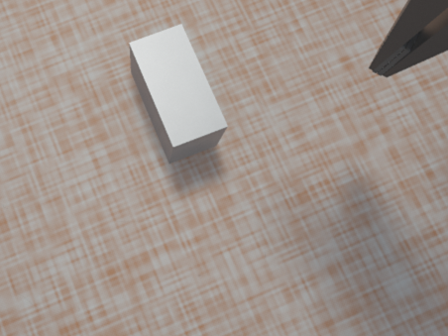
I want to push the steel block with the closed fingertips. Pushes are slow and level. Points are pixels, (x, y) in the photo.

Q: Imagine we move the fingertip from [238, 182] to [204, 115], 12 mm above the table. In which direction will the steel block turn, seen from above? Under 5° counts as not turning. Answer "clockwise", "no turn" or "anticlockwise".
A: anticlockwise
